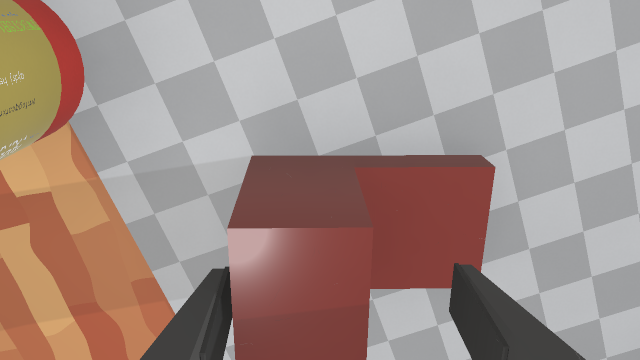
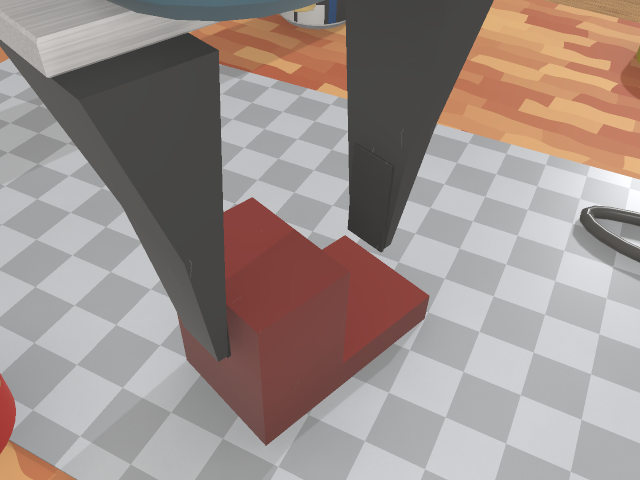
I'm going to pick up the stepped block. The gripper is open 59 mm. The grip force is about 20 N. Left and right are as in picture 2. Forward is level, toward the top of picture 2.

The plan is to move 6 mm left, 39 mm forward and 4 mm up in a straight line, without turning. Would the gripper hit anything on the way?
Yes.
